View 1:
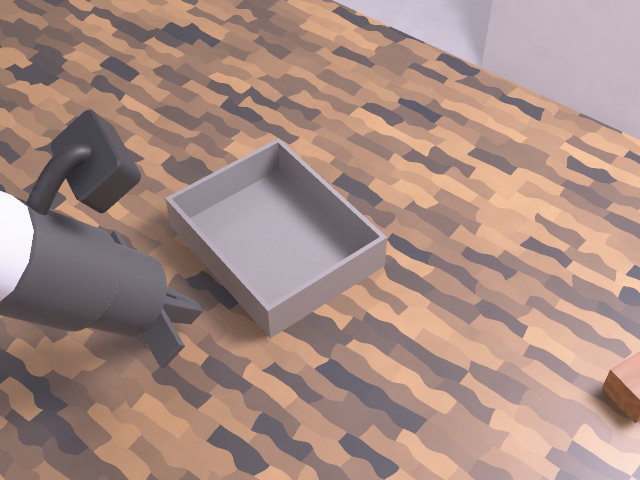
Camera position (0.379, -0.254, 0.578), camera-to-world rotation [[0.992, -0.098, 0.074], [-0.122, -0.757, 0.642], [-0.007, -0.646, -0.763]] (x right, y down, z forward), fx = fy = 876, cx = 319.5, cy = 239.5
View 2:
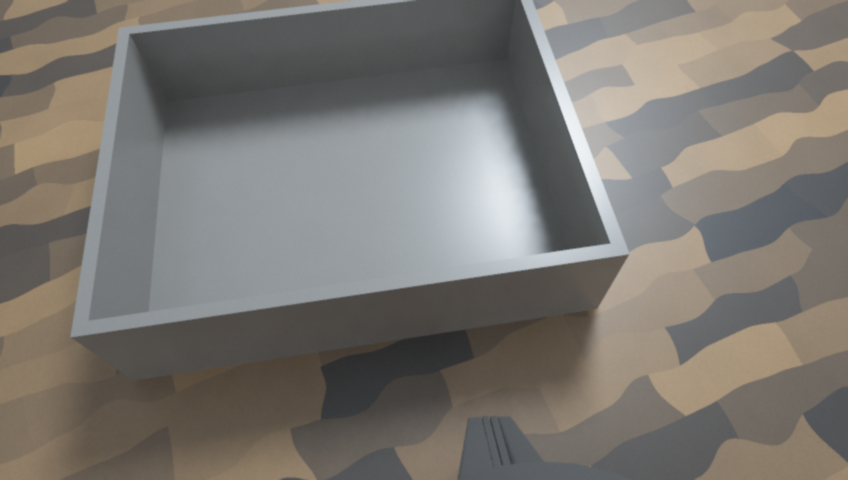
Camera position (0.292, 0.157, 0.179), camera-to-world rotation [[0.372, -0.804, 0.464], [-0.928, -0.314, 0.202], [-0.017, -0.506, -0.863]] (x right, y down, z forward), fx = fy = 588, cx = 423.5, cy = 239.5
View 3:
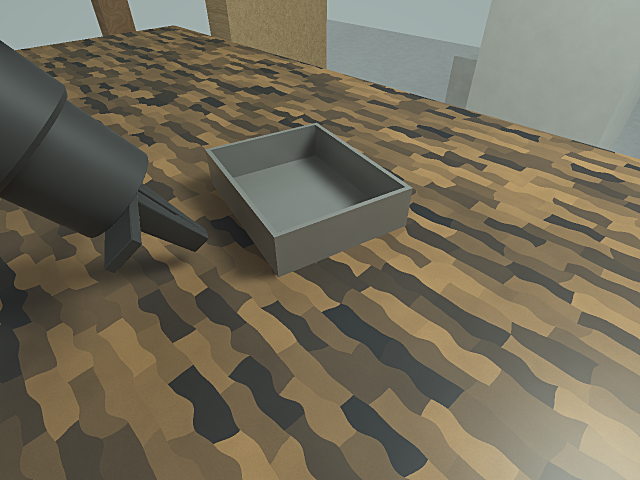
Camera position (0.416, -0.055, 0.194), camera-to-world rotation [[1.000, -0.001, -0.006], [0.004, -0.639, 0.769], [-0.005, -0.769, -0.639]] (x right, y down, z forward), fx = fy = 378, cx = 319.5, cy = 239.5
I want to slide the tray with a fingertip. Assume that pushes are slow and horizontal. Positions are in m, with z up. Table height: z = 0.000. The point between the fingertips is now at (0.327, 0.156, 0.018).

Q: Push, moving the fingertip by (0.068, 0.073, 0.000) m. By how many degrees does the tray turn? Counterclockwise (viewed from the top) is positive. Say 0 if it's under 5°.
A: 0
